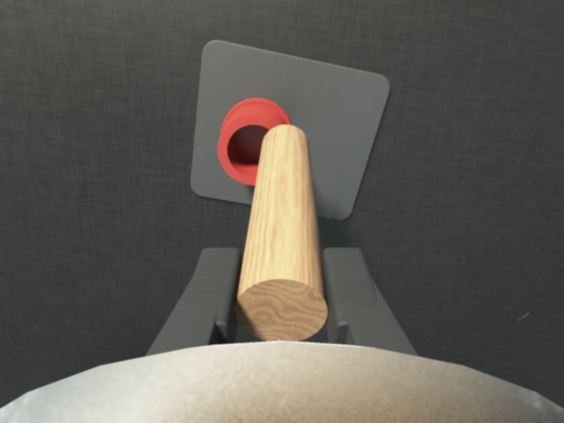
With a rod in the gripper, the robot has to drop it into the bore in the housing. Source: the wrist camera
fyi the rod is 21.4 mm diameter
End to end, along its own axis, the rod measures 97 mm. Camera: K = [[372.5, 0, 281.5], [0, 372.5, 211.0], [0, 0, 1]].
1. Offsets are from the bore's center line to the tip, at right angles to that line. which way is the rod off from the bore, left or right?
right
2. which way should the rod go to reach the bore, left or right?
left
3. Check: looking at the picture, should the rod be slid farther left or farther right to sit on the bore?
Farther left
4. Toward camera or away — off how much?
6.8 mm toward the camera.
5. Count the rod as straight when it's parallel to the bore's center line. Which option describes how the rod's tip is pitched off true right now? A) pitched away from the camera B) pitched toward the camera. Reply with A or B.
B
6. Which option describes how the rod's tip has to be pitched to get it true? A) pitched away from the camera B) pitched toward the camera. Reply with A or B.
A
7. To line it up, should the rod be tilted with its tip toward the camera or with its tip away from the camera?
Tilt it 6° with its tip away from the camera.
